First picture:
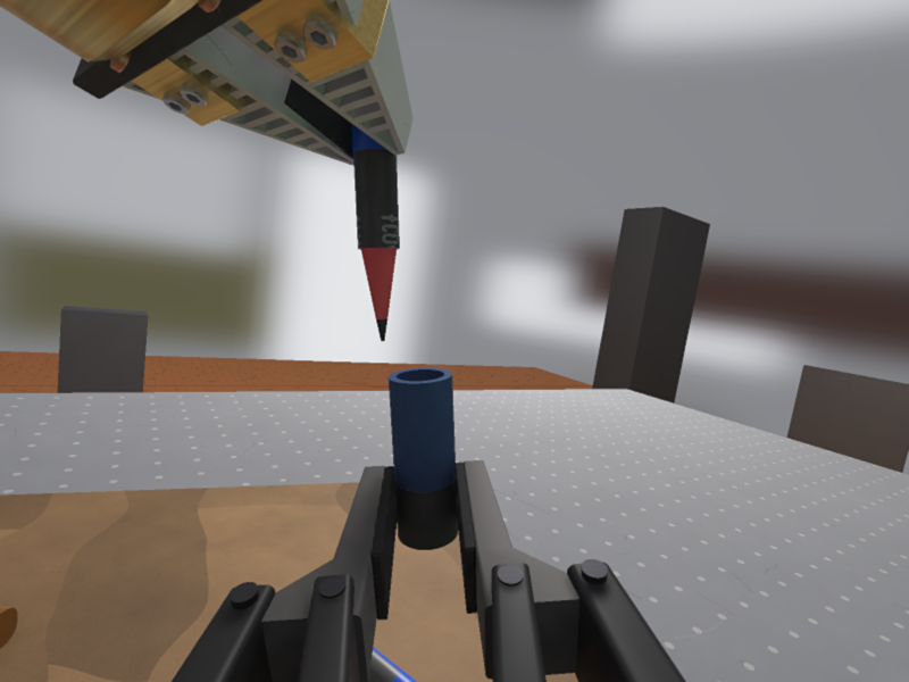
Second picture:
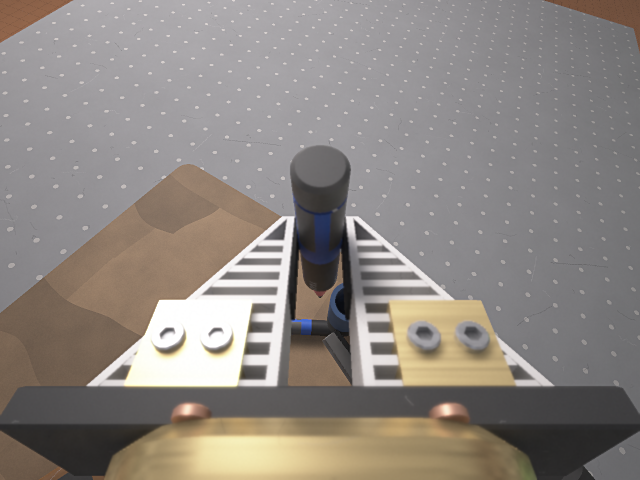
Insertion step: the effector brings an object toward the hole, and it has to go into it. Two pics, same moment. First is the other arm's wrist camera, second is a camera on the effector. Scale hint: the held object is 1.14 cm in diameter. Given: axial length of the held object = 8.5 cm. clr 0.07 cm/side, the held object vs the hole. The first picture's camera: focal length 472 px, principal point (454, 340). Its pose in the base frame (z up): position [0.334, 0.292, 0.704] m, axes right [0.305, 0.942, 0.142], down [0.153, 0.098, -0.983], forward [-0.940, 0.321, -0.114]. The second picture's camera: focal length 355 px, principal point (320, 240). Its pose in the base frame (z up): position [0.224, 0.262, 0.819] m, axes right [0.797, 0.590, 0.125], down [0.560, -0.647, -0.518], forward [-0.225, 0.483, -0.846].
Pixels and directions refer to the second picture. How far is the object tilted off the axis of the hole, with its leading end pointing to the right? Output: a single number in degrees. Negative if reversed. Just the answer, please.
1

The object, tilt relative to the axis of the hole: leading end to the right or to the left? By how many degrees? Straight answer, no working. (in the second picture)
Right, 1°
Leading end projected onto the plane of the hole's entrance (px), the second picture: (319, 301)
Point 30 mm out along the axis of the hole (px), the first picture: (414, 260)
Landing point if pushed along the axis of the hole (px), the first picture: (384, 370)
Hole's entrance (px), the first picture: (420, 375)
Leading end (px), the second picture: (320, 296)
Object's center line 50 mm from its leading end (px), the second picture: (320, 244)
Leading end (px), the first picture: (382, 341)
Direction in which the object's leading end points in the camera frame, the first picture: [0.02, 0.99, 0.13]
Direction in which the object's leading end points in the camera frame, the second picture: [0.00, 0.43, 0.90]
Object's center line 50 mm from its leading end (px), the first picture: (375, 154)

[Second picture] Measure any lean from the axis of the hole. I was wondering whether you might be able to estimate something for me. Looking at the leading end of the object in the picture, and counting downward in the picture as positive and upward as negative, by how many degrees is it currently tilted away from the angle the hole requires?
+3°
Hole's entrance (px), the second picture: (350, 301)
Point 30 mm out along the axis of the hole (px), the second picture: (358, 281)
